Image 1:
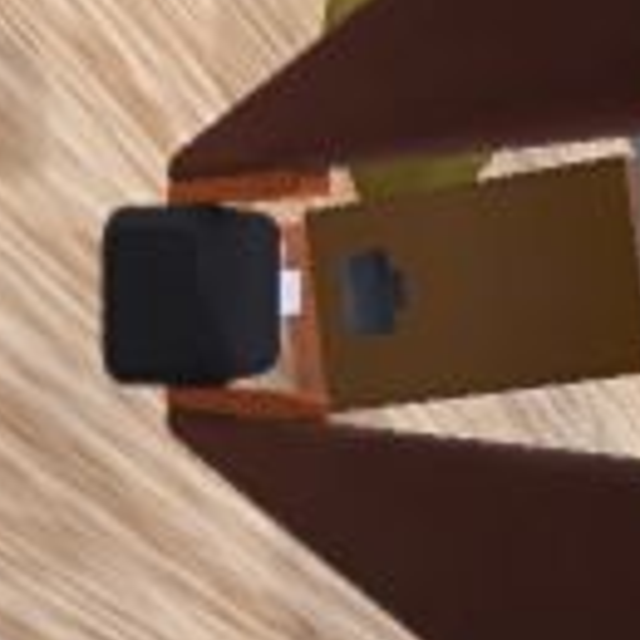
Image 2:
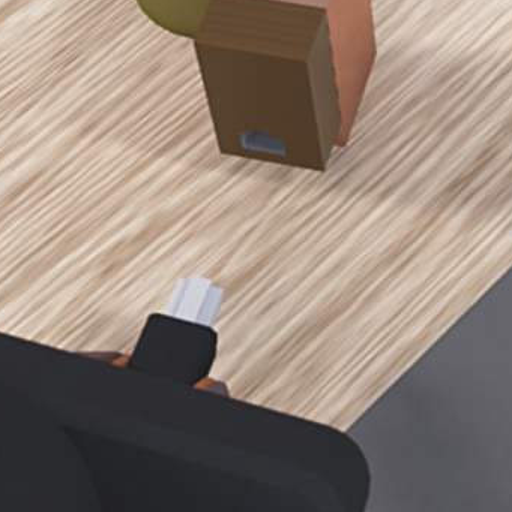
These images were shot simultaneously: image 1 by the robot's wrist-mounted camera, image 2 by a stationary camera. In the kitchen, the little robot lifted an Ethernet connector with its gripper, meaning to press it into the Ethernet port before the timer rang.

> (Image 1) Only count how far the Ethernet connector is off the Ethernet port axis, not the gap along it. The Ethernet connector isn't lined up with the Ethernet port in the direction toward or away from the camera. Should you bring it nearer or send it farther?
Farther

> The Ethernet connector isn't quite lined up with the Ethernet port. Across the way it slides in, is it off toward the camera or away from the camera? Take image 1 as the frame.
toward

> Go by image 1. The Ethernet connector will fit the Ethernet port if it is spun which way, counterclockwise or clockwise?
counterclockwise

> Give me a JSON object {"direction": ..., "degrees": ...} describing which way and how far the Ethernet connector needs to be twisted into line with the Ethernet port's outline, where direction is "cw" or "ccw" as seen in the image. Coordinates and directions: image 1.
{"direction": "ccw", "degrees": 8}

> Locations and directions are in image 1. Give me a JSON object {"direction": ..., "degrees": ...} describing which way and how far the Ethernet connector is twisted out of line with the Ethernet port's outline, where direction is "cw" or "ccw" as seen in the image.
{"direction": "cw", "degrees": 8}

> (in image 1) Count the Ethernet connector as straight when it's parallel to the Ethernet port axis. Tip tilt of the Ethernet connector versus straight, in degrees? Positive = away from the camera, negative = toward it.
+12°
